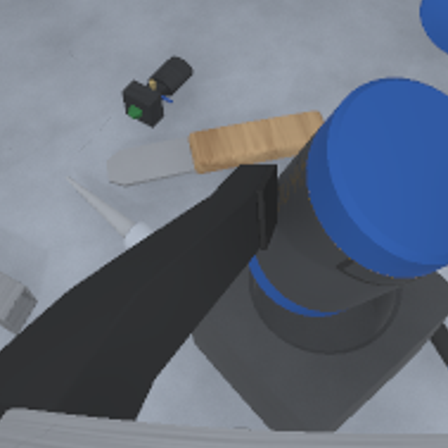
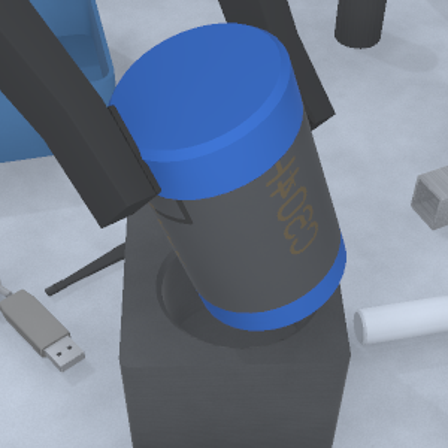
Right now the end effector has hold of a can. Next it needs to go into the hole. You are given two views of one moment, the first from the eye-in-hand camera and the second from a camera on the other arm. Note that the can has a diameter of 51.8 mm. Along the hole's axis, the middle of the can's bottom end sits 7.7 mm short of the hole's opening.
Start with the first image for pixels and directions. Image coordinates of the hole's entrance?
(326, 279)
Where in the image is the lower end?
(311, 247)
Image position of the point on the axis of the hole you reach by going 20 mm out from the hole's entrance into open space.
(333, 255)
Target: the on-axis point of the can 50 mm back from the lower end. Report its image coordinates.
(371, 202)
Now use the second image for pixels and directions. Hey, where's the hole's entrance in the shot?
(239, 283)
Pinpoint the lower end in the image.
(272, 270)
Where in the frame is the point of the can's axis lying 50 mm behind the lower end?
(228, 166)
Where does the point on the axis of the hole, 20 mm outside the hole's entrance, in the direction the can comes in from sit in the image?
(240, 242)
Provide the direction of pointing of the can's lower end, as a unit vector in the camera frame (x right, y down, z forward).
[0.30, 0.51, 0.80]
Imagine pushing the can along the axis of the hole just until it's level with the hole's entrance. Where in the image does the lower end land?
(271, 286)
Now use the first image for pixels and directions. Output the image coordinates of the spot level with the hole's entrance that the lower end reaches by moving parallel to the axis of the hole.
(309, 257)
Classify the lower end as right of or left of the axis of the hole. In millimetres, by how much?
left, 8 mm
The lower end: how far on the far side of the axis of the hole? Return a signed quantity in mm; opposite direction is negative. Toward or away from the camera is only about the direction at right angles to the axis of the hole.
7
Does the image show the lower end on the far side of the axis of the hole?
yes
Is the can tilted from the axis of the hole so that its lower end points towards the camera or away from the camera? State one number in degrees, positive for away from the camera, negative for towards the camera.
7.3
